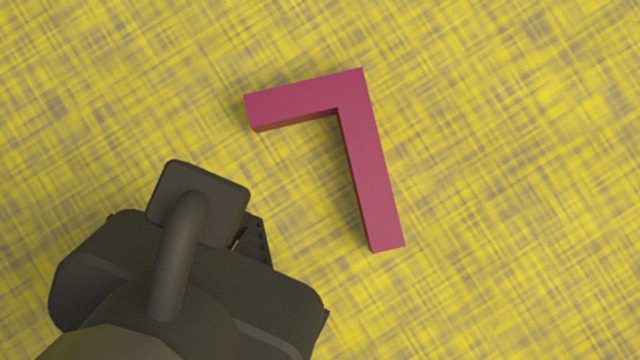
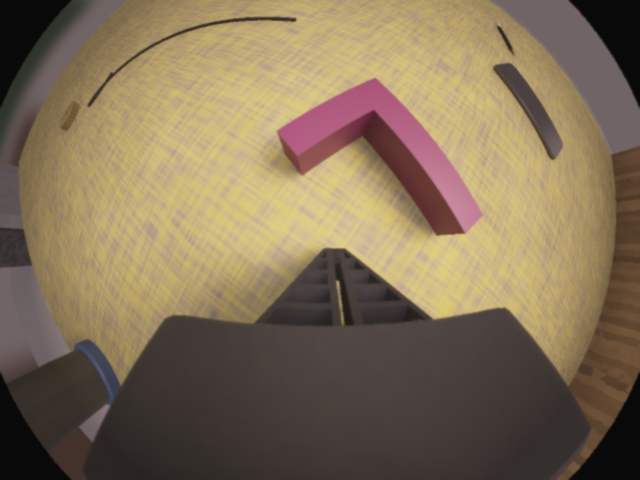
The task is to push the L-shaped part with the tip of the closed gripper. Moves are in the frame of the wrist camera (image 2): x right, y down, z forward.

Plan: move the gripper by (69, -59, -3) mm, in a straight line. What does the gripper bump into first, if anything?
The L-shaped part

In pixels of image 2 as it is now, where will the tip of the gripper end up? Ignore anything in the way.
(434, 166)

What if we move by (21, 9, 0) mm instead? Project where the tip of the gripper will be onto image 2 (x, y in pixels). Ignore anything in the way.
(367, 270)
